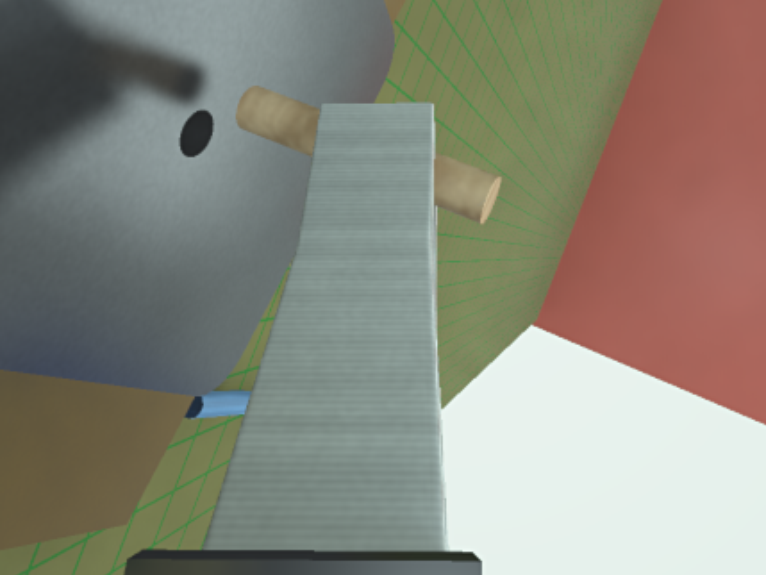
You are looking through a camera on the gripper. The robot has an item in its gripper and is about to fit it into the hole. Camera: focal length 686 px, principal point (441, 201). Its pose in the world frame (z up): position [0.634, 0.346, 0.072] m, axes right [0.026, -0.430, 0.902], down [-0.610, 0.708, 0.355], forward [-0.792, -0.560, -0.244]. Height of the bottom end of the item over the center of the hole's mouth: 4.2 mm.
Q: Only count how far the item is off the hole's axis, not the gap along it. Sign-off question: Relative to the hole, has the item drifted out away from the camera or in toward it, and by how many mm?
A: Out away from the camera, 1.5 mm
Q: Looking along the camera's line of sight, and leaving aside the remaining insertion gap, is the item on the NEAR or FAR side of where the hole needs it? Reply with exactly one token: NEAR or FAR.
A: FAR
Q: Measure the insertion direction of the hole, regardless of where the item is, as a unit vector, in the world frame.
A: [0.00, 0.00, -1.00]
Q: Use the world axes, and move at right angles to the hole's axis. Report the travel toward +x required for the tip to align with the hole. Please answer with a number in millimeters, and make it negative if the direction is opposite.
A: -1.7
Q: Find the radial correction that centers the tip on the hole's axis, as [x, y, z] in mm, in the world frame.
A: [-1.7, 5.0, 0.0]
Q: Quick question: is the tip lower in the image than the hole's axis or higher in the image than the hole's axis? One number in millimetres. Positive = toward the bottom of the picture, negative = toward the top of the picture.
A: -5.1
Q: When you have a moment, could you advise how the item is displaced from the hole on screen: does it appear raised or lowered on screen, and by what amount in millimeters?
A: Raised, 5.1 mm
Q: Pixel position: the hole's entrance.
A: (197, 133)
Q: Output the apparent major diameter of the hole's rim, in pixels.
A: 50 px
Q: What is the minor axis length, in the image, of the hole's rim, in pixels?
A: 30 px
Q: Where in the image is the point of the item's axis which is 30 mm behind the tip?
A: (487, 199)
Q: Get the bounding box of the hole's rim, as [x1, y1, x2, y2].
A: [179, 109, 213, 157]
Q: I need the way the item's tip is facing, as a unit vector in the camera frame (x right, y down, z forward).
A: [-0.90, -0.36, 0.24]
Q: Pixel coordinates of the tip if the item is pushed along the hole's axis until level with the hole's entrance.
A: (220, 96)
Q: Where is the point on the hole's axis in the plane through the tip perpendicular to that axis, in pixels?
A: (227, 146)
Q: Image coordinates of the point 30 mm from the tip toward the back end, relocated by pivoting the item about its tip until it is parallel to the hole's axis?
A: (487, 199)
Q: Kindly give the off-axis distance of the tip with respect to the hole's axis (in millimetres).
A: 5.3 mm
